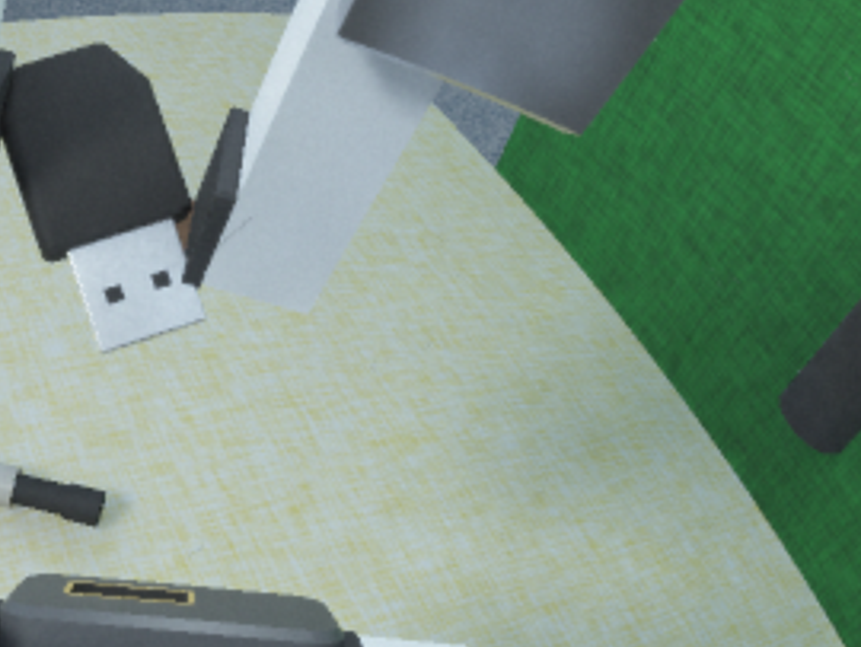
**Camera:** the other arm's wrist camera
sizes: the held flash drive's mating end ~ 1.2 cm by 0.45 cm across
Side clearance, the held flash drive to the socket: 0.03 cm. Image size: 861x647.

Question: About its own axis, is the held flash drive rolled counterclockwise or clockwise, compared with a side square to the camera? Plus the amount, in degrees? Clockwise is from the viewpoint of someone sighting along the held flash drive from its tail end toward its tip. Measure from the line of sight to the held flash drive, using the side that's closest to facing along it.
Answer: counterclockwise, 6°

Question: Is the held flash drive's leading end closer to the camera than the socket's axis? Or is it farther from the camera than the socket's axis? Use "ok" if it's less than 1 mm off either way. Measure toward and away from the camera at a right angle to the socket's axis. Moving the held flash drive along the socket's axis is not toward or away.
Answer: farther

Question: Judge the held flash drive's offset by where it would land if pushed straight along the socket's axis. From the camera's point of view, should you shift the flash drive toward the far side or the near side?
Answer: The near side

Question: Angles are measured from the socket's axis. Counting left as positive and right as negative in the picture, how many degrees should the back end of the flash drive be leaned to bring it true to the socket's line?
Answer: -24°

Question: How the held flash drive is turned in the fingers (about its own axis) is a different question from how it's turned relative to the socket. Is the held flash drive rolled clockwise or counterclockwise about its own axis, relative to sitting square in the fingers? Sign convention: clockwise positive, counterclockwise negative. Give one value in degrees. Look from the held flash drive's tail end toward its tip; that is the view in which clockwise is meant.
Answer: 1
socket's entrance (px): (130, 592)
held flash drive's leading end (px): (152, 337)
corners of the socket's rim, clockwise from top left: (74, 582), (188, 592), (188, 603), (68, 592)
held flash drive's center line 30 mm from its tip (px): (69, 92)
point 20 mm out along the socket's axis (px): (145, 406)
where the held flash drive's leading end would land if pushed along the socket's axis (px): (131, 580)
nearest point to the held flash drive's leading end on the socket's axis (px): (152, 335)
